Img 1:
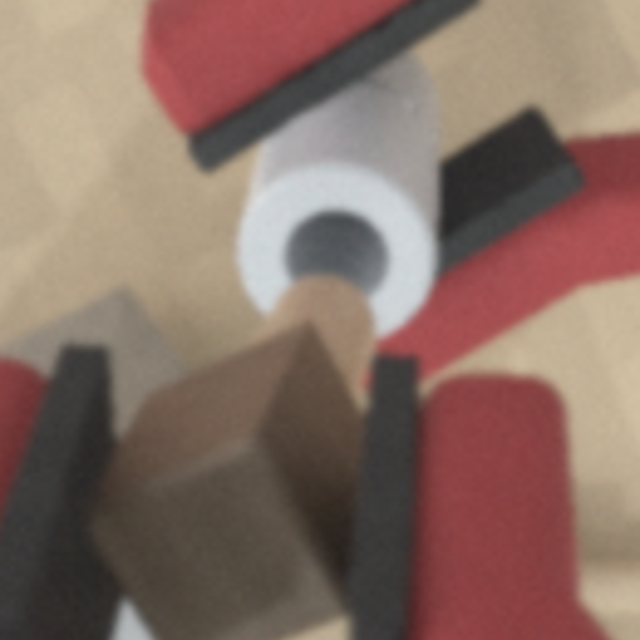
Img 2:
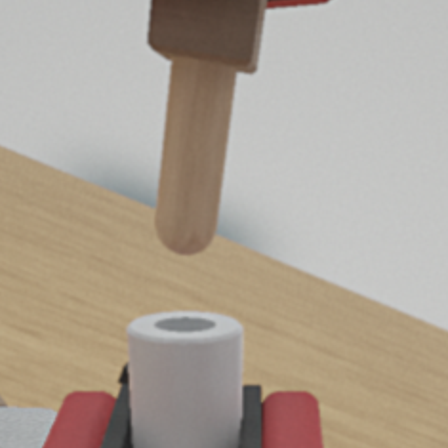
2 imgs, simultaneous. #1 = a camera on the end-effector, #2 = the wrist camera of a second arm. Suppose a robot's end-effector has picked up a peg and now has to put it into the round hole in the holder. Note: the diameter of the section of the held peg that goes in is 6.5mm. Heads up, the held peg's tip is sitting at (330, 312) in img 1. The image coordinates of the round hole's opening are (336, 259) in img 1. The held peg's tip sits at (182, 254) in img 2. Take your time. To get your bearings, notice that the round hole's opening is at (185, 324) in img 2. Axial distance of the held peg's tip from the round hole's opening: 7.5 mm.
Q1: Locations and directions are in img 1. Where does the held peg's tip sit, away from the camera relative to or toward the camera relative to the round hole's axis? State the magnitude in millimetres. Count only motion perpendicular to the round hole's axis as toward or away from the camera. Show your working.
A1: Img 1: tip at (330, 312), round hole at (336, 259)
Img 2: tip at (182, 254), round hole at (185, 324)
Let g be the gap along the axis, d the offset away from img 1's camera, and s the offset to the right in img 1
s ≈ 0.1 mm
In img 1 it looks 3.2 mm out along the axis: 0.42 g + 0.91 d = 3.2
In img 2 it looks 7.2 mm out along the axis: 0.97 g + 0.17 d - 0.18 s = 7.2
Solving: g = 7.4 mm, d = 0.1 mm
Answer: 0.1 mm away

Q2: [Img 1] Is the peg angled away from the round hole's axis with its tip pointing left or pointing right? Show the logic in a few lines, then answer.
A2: Tip at (330, 312)
30 mm back along its center line: (231, 530)
If it were straight, that would be at (293, 588)
The difference has a component of 69.2 px left
At about 21.19 px/mm, that's 69.2 / 21.19 = 3.3 mm
Its rear end leans asin(3.3 / 30) = 6° that way, so its tip points right
Answer: Right

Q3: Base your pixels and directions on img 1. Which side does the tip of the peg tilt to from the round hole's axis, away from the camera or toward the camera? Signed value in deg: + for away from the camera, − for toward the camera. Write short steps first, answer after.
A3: Tip at (330, 312)
30 mm back along its center line: (231, 530)
If it were straight, that would be at (293, 588)
The difference has a component of 46.7 px toward the camera
At about 17.62 px/mm, that's 46.7 / 17.62 = 2.7 mm
Its rear end leans asin(2.7 / 30) = 5° that way, so its tip points away from the camera
Answer: +5

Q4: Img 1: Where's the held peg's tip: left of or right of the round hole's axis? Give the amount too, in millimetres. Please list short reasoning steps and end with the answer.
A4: Tip at (330, 312), round hole at (336, 259)
Gap along the axis ≈ 7.5 mm
Pushed straight in, it lands at (337, 260)
Its miss has a component of 1.0 px right
Scale that way ≈ 15.78 px/mm
Offset = 1.0 / 15.78 = 0.1 mm
Answer: 0.1 mm right
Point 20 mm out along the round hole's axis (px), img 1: (316, 410)
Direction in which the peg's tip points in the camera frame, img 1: [0.11, -0.45, 0.89]
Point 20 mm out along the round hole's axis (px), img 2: (180, 125)
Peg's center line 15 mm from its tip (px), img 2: (200, 100)
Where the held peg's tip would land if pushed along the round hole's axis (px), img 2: (184, 324)
